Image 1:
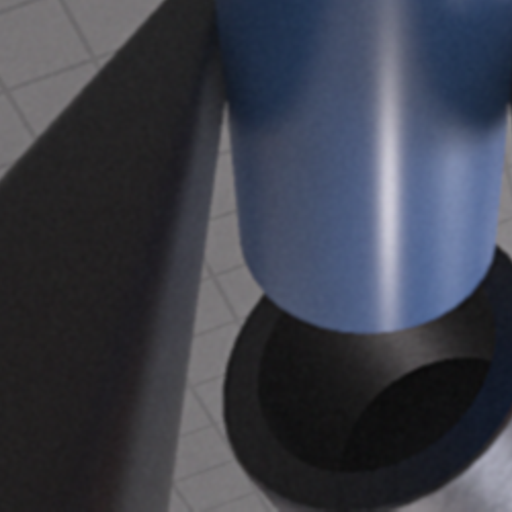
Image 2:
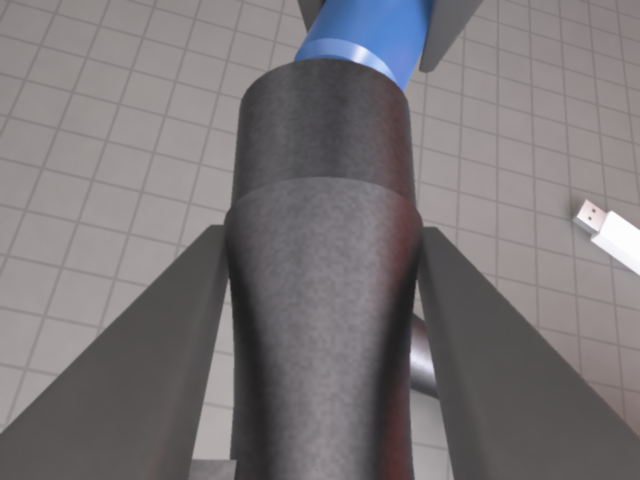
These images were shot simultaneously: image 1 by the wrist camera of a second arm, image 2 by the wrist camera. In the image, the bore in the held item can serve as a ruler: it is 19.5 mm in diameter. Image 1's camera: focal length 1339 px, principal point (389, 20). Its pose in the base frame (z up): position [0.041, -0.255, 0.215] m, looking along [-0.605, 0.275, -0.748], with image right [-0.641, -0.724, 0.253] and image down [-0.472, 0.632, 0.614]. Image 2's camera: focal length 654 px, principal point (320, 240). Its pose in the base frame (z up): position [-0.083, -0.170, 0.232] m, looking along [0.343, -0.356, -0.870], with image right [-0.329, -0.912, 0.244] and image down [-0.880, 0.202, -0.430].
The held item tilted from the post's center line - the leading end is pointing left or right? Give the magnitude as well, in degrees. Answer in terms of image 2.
20 deg left

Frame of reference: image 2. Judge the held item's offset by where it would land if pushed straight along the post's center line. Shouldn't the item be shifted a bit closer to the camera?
No

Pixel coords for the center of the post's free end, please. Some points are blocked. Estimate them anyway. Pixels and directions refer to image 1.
(367, 240)

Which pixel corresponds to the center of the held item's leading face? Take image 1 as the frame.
(373, 352)

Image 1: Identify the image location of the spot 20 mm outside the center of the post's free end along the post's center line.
(367, 392)

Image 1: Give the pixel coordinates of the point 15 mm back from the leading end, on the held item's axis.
(437, 447)

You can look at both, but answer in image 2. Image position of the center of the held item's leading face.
(324, 117)

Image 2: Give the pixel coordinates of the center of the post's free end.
(341, 91)

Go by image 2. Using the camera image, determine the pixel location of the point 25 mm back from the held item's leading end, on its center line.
(322, 265)

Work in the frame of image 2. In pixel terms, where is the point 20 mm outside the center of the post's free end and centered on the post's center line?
(294, 185)

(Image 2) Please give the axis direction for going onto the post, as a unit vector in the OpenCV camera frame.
[0.37, -0.81, 0.46]

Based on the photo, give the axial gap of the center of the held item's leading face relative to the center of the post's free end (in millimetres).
9.0

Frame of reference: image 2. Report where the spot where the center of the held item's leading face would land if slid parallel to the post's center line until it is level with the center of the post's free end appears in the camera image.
(345, 76)

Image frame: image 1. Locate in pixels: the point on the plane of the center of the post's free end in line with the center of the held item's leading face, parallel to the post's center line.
(374, 279)

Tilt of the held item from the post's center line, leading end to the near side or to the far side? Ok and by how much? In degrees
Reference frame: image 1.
1 deg to the near side

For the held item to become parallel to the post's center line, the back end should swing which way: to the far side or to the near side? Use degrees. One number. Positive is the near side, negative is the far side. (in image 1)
1

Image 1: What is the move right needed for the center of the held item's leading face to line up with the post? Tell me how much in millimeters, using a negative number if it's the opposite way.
-0.5
